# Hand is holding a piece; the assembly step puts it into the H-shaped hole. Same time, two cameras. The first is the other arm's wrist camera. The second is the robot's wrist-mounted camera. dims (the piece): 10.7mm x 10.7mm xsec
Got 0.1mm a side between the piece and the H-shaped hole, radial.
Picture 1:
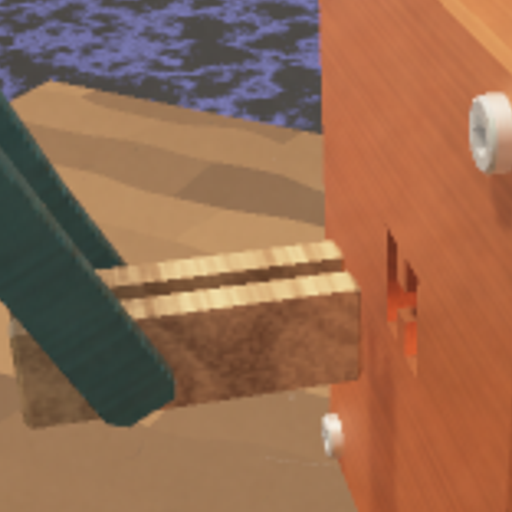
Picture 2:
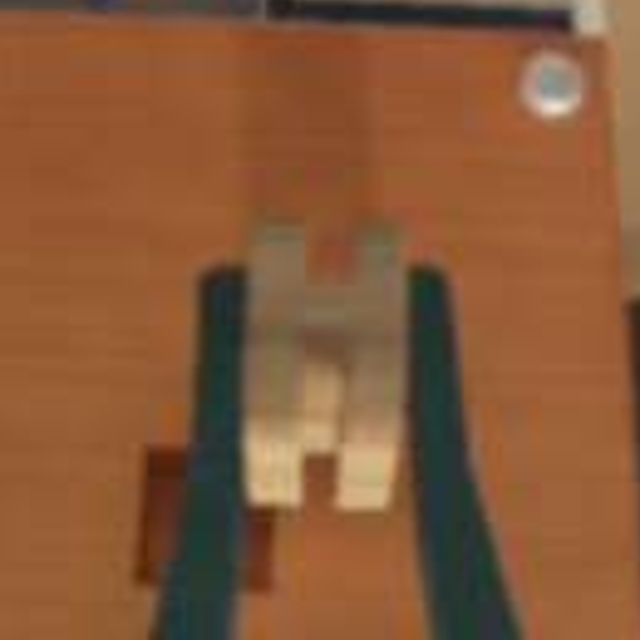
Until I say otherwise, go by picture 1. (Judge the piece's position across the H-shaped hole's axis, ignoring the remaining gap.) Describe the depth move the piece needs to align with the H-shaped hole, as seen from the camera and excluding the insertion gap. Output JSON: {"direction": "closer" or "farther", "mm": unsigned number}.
{"direction": "closer", "mm": 10}
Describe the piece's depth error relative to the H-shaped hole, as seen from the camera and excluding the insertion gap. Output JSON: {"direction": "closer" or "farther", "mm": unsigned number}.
{"direction": "farther", "mm": 10}
